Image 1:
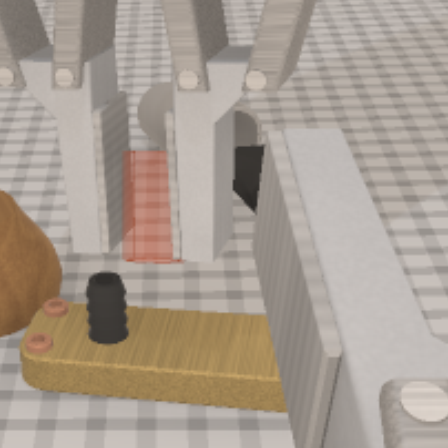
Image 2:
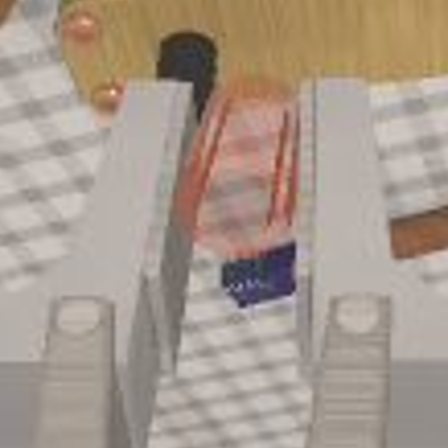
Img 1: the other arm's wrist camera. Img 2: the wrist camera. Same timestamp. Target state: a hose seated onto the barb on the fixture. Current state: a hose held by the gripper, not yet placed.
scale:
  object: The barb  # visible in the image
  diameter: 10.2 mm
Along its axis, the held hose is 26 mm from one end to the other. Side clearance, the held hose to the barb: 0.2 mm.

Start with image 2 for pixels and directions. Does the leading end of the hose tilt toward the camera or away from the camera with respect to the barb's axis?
away
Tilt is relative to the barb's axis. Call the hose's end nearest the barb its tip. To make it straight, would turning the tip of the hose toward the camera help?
Yes
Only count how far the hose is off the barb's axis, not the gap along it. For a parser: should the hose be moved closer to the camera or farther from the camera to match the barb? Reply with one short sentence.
It should be moved farther from the camera.
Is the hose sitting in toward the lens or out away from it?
in
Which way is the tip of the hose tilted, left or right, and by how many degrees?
Right, 6 degrees
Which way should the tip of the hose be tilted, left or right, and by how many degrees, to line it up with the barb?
Left, 6 degrees
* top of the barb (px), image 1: (104, 279)
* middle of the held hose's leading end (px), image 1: (154, 260)
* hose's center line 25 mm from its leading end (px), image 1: (154, 156)
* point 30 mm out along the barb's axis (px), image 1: (96, 166)
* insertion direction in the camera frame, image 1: [0.08, 0.95, 0.29]
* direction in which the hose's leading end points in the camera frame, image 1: [-0.01, 0.99, -0.11]
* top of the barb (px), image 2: (182, 118)
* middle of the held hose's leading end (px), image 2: (254, 119)
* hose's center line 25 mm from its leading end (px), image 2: (236, 200)
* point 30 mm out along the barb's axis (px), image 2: (168, 281)
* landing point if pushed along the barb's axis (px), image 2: (255, 98)
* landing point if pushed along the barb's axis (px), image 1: (155, 277)
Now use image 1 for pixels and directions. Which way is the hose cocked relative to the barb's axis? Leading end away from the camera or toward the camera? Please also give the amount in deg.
toward, 23°
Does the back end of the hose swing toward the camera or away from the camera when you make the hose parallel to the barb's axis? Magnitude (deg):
toward, 23°
